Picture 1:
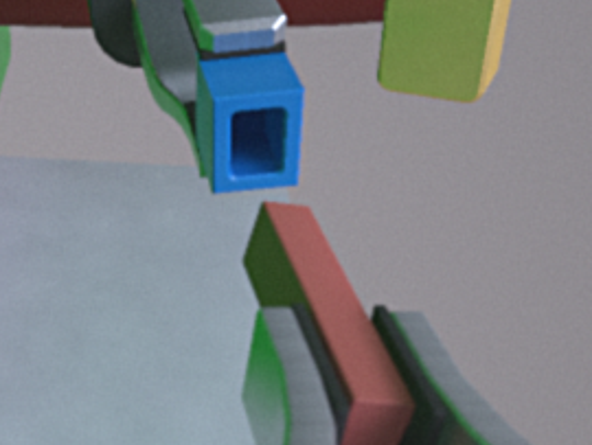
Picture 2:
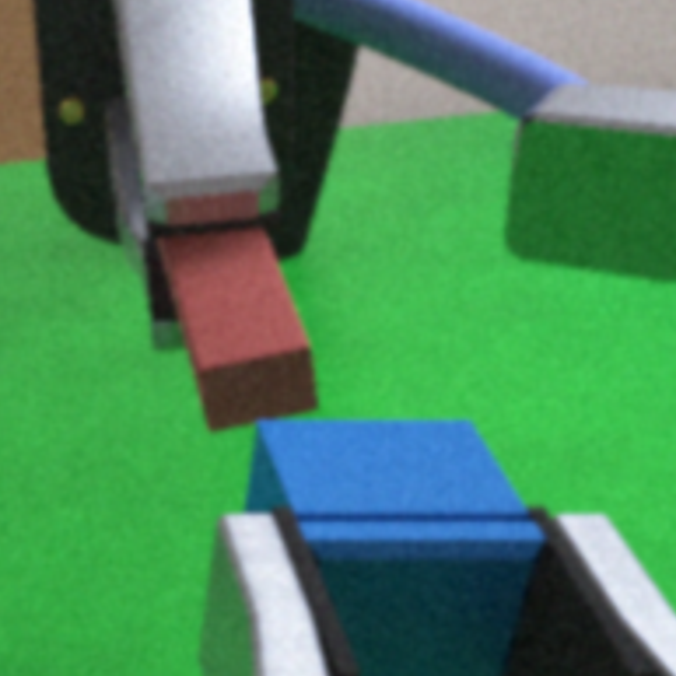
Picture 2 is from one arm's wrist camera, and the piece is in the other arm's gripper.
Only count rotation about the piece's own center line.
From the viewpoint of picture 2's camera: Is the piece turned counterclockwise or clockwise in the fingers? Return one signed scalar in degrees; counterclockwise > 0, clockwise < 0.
7

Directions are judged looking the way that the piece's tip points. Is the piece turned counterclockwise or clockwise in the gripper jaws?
clockwise

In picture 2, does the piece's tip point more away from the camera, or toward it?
toward

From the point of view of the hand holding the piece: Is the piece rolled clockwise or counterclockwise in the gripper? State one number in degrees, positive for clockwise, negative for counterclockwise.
7
